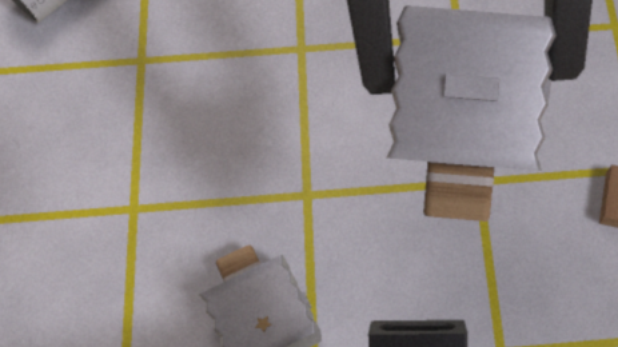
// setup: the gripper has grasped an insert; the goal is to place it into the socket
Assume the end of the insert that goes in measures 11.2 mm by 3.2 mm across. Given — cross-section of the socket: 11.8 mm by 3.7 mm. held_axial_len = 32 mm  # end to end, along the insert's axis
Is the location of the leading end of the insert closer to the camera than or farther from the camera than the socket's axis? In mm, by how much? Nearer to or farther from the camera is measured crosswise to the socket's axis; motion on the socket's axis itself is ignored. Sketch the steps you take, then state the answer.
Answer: Tip at (456, 218), socket at (417, 326)
Gap along the axis ≈ 16.9 mm
Pushed straight in, it lands at (456, 315)
Its miss has a component of 10.7 px farther from the camera
Scale that way ≈ 1.7 px/mm
Offset = 10.7 / 1.7 = 6.3 mm
Answer: Farther, 6.3 mm

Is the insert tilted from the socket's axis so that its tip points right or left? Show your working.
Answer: Tip at (456, 218)
30 mm back along its center line: (472, 35)
If it were straight, that would be at (455, 33)
The difference has a component of 17.8 px right
At about 6.18 px/mm, that's 17.8 / 6.18 = 2.9 mm
Its tail end leans asin(2.9 / 30) = 6° that way, so its tip points left
Answer: Left

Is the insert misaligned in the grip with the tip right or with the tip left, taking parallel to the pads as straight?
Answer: Left

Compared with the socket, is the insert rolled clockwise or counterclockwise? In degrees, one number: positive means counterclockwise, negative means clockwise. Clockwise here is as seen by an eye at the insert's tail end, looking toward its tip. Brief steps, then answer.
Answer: Across its tip, its midline runs from (424, 215) to (487, 220)
Matched to the socket, that would run from (424, 215) to (487, 220)
So it's rolled about 0°
Answer: 0

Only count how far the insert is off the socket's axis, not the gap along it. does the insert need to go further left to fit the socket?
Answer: yes

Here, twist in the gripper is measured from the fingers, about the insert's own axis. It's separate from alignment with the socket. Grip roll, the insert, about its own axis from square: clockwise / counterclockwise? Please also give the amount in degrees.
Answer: 0°

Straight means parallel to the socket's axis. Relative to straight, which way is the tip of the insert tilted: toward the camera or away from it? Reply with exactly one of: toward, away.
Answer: toward

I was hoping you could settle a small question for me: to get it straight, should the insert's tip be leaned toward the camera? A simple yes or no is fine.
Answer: No

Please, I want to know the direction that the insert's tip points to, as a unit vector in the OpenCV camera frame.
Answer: [-0.08, 0.99, 0.11]

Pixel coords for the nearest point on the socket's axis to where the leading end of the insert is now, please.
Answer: (416, 224)
